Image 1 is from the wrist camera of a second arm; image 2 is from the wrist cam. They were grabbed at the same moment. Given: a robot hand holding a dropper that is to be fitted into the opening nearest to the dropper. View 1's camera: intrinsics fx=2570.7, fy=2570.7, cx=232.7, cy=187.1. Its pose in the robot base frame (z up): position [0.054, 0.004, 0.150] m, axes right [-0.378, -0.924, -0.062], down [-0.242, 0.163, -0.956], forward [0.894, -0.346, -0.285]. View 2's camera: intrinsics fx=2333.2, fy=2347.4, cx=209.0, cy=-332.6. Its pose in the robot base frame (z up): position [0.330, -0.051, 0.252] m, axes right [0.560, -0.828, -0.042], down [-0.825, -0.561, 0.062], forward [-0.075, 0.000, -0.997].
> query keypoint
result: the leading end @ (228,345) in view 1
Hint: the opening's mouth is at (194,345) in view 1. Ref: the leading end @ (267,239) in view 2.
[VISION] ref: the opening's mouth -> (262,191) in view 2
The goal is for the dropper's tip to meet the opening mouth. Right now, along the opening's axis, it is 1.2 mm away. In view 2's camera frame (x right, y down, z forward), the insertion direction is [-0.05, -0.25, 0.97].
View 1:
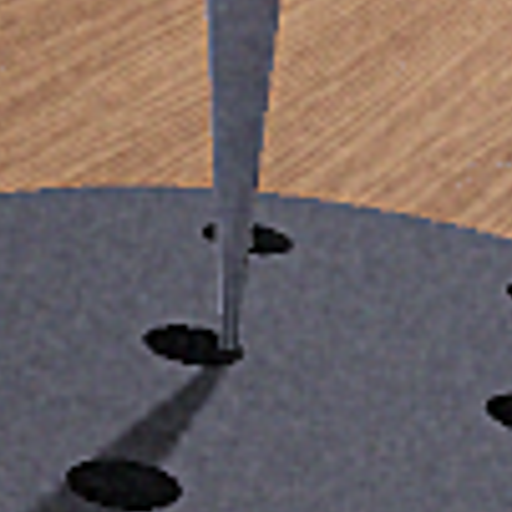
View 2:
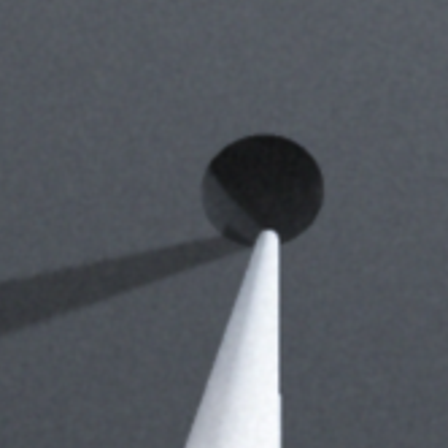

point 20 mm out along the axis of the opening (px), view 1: (223,157)
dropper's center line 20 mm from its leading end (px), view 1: (236,162)
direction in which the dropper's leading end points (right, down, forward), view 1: [-0.04, 0.91, 0.41]
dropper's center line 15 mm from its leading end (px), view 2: (253,329)
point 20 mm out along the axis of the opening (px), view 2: (280,317)
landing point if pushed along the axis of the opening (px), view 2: (266,232)
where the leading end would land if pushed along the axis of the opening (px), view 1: (226,357)
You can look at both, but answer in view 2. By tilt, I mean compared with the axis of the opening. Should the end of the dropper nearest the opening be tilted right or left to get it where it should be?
left
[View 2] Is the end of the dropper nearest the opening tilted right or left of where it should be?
right
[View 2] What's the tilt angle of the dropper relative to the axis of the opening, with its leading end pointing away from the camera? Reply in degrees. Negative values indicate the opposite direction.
3
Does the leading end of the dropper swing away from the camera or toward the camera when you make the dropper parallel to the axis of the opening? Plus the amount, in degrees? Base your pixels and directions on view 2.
3° toward
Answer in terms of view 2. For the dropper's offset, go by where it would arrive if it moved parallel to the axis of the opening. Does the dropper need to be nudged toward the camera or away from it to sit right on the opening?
Toward it
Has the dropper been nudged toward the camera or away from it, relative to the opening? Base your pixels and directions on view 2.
Away from it
